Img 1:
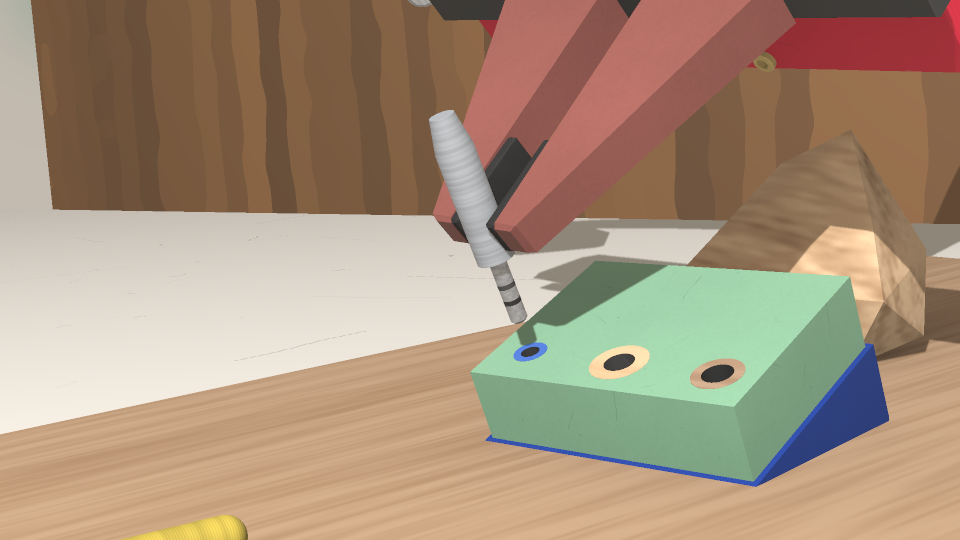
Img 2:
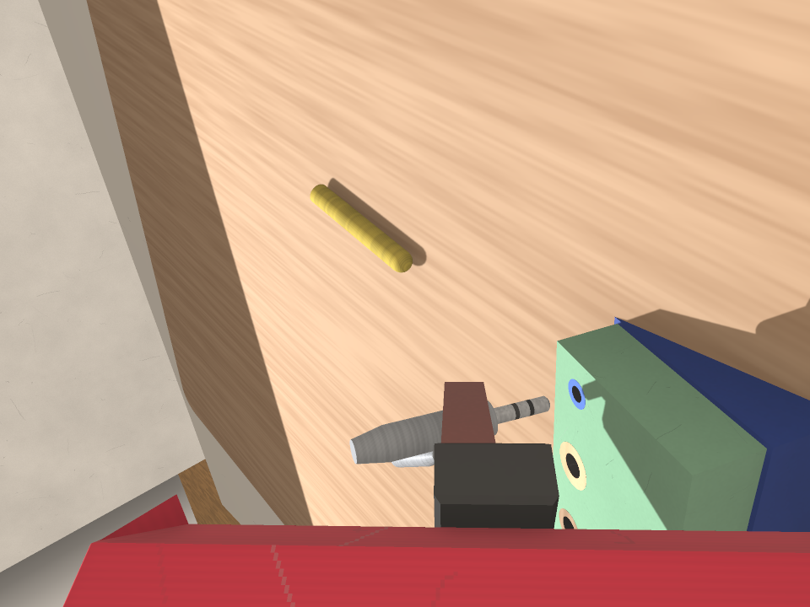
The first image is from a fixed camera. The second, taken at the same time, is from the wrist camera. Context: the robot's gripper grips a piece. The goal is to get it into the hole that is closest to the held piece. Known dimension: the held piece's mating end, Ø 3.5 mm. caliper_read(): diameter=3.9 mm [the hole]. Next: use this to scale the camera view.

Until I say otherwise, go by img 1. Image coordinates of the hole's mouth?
[530, 351]
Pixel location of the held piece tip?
[520, 320]
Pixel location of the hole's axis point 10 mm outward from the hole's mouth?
[516, 308]
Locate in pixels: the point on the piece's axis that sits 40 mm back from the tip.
[449, 137]
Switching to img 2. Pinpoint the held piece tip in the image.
[547, 403]
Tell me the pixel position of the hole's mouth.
[576, 394]
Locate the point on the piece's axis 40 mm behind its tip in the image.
[374, 446]
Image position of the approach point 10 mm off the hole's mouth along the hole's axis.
[536, 406]
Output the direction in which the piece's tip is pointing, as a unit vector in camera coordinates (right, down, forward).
[0.94, -0.18, 0.29]
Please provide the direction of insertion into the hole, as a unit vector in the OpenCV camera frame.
[0.94, -0.24, 0.24]
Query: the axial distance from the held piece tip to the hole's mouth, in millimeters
7 mm
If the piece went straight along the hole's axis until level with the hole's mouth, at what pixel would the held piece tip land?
[576, 394]
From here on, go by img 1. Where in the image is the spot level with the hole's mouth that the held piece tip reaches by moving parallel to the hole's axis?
[530, 352]
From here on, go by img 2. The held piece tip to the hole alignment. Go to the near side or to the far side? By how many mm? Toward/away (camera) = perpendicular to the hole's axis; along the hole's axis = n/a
0 mm
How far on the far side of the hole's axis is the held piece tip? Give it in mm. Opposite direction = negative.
0
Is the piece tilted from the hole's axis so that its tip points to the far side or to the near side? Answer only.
Far side
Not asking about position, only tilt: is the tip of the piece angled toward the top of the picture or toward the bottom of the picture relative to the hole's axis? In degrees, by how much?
Down, 3 degrees
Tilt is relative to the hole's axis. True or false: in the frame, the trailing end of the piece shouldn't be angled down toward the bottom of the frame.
False
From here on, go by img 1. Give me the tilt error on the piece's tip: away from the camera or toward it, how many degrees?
Toward the camera, 3°
